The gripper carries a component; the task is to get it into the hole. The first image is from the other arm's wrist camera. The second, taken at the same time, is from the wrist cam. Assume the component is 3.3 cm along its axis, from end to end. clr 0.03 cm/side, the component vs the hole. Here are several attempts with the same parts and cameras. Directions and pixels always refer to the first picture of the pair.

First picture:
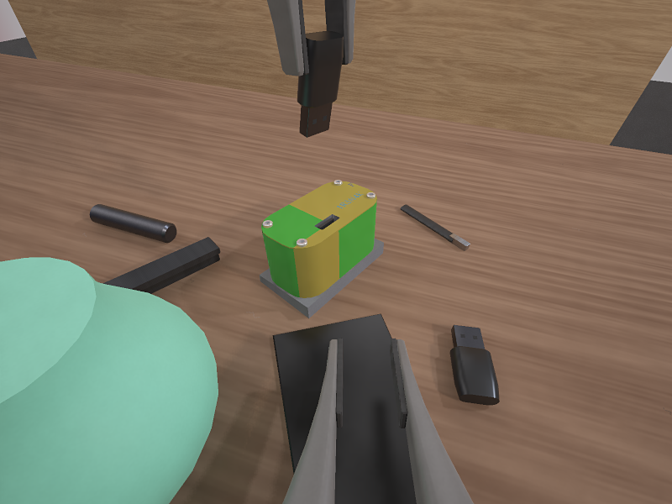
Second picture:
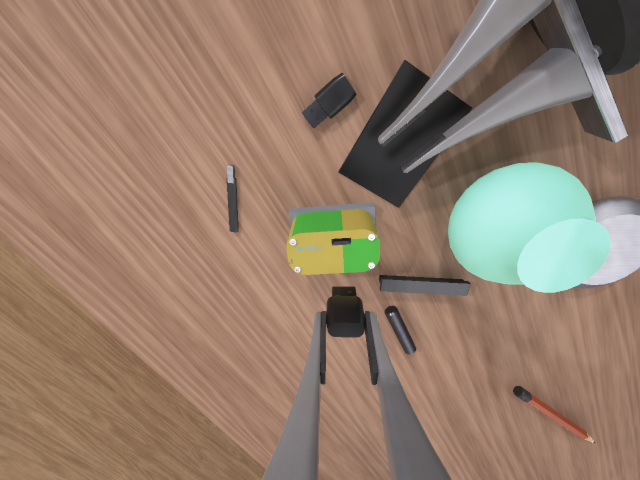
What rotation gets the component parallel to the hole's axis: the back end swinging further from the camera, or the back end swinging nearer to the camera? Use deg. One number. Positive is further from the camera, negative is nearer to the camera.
8.1
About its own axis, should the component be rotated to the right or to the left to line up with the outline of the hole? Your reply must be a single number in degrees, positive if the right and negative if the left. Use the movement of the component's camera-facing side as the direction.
3.5
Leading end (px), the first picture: [314, 131]
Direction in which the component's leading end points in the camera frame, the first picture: [-0.14, 0.67, 0.73]

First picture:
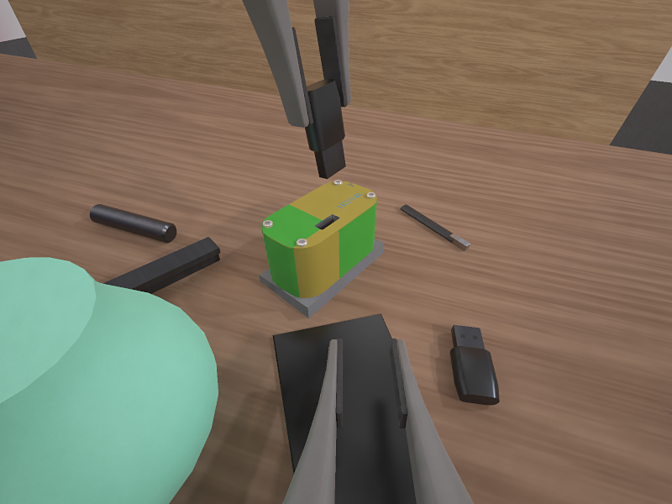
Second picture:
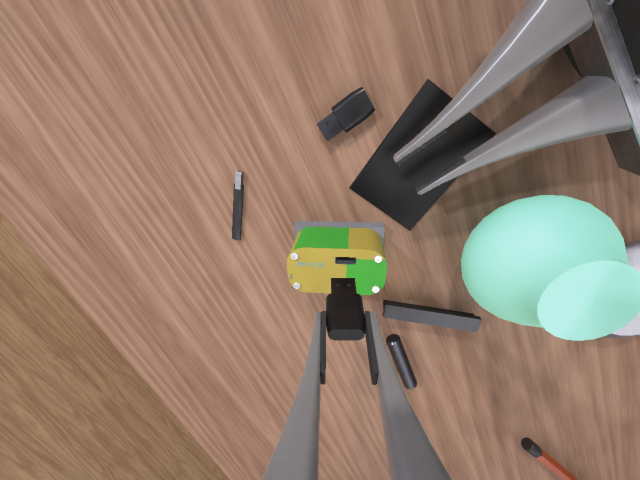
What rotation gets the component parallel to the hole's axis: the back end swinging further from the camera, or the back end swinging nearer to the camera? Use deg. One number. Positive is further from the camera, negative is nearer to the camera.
-1.2
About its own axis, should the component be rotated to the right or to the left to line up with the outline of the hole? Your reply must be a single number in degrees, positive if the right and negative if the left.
0.0
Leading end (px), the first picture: [332, 172]
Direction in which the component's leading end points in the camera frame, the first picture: [0.16, 0.77, 0.62]

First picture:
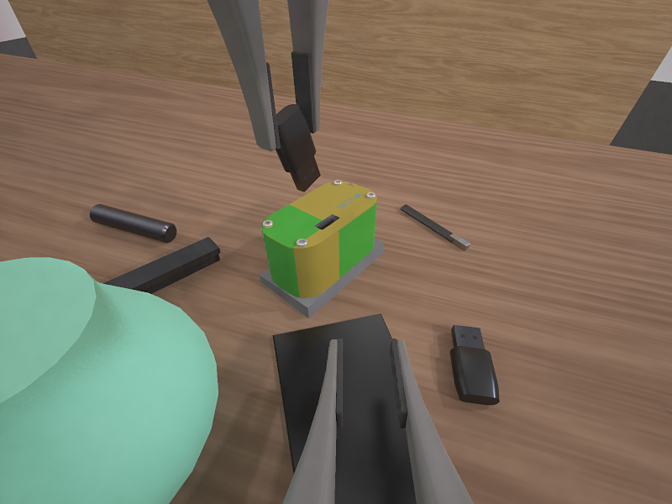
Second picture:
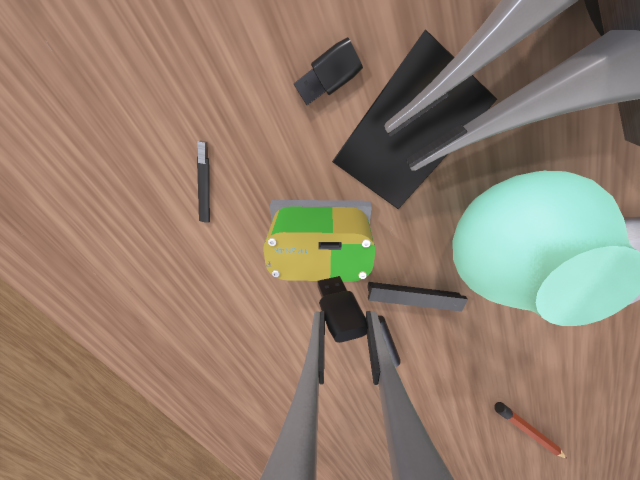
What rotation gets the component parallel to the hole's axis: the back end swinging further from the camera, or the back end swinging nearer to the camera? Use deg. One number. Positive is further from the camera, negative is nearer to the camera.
11.0
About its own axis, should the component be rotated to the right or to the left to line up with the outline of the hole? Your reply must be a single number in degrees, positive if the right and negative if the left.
-1.8
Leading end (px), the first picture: [309, 182]
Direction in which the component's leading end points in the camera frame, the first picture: [0.23, 0.60, 0.76]
